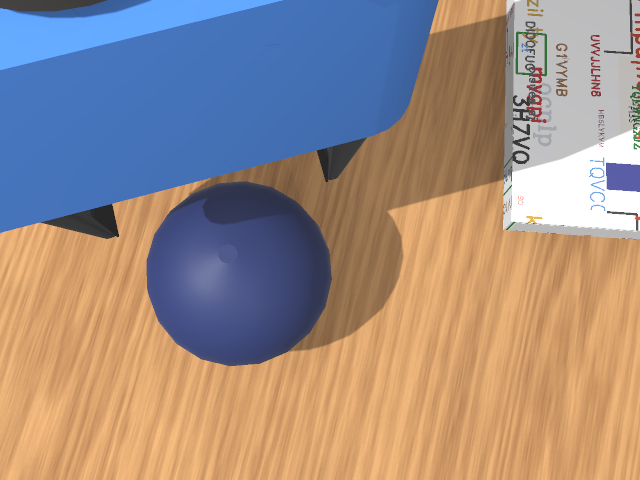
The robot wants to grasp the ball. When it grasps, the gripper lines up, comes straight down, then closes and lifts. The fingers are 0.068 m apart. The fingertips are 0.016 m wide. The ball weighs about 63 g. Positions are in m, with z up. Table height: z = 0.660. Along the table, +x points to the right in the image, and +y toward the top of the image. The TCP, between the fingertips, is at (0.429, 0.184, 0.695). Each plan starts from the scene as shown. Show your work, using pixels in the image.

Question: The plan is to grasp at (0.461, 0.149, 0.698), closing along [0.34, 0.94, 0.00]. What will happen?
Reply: Open fingertips: (277, 399) and (352, 192)
Their height above the table: 0.038 m
Way in: clear.
The fingers overlap it by 0.015 m from their tips.
They meet a corner or a slope.
That's too steep for friction to hold.
Answer: It slips out as the fingers close.

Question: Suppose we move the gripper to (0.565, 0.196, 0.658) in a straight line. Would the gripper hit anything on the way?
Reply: Path of the gripper's tip: (217, 186) to (594, 184)
Height above the table: 0.035 m to -0.002 m
After 0.012 m, a finger hits the ball at (157, 235).
Answer: Yes
